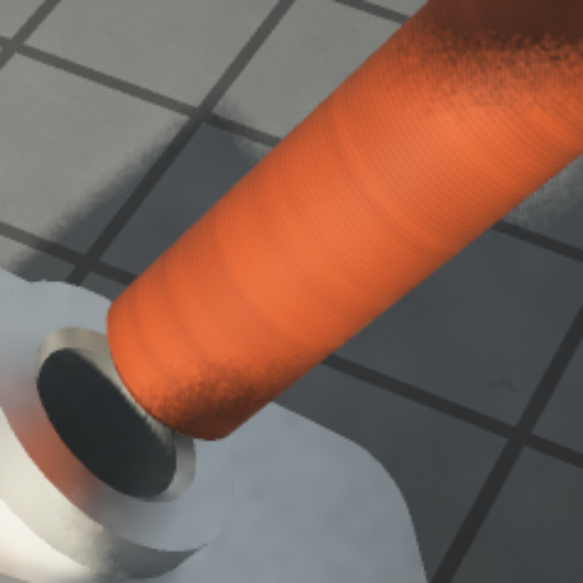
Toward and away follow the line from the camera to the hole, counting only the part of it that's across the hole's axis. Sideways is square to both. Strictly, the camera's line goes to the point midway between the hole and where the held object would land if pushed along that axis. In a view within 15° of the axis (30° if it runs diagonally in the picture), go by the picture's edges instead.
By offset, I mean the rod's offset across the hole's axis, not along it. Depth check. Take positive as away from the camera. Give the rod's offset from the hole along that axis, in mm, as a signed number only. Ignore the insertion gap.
+4.0

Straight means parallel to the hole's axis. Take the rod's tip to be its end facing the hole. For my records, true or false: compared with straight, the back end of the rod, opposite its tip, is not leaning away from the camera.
True

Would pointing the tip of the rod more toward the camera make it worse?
No
